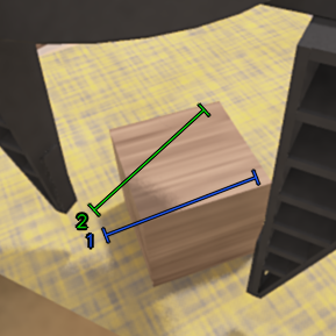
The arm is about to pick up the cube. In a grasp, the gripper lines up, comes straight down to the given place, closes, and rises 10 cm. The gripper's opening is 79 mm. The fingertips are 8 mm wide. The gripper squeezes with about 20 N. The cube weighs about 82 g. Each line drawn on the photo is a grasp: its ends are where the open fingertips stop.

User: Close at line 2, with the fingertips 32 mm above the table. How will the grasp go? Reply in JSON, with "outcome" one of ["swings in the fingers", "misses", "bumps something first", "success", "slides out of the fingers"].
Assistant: {"outcome": "slides out of the fingers"}
